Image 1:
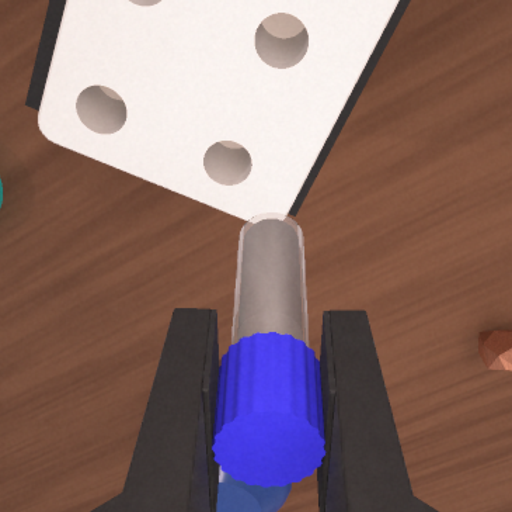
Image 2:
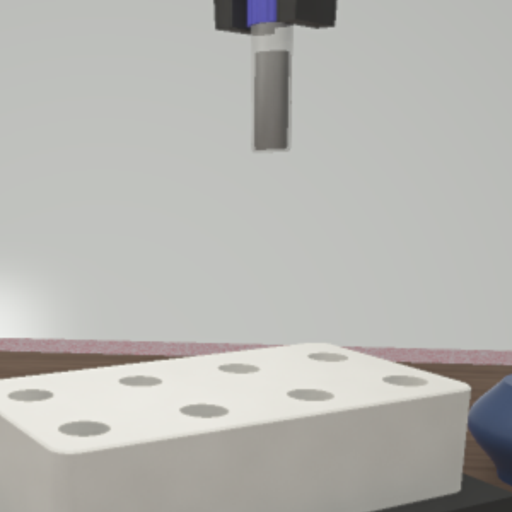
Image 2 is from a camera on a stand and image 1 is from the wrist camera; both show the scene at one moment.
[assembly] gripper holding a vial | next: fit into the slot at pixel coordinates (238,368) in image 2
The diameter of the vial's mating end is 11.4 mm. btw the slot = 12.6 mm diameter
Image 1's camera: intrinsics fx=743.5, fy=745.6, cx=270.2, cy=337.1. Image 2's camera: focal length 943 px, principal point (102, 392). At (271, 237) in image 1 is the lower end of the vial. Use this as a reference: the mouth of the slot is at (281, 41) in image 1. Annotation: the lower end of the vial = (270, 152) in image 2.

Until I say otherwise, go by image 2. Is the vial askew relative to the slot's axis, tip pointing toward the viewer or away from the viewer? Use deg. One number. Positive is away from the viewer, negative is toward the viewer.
-1
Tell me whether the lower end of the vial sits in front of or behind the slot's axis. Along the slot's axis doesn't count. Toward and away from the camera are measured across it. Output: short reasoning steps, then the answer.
Image 2: tip at (270, 152), slot at (238, 368)
Image 1: tip at (271, 237), slot at (281, 41)
Let g be the gap along the axis, d the offset away from image 2's camera, and s the offset to the right in image 2
s ≈ 6.8 mm
In image 2 it looks 63.7 mm out along the axis: 0.97 g + 0.23 d = 63.7
In image 1 it looks 32.3 mm out along the axis: 0.31 g + 0.77 d + 0.55 s = 32.3
Solving: g = 62.9 mm, d = 11.8 mm
Answer: Behind
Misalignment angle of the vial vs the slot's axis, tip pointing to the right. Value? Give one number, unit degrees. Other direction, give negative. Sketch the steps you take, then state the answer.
Tip at (270, 152)
30 mm back along its center line: (272, 44)
If it were straight, that would be at (275, 43)
The difference has a component of 3.3 px to the left
At about 3.56 px/mm, that's 3.3 / 3.56 = 0.9 mm
Its rear end leans asin(0.9 / 30) = 2° that way, so its tip points to the right
Answer: 2
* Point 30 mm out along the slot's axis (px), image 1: (276, 91)
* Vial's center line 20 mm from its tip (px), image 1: (270, 305)
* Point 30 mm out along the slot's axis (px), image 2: (242, 268)
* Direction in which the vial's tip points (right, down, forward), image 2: [0.03, 0.97, 0.24]
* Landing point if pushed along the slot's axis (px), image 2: (261, 360)
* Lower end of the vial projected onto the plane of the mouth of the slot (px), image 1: (282, 99)
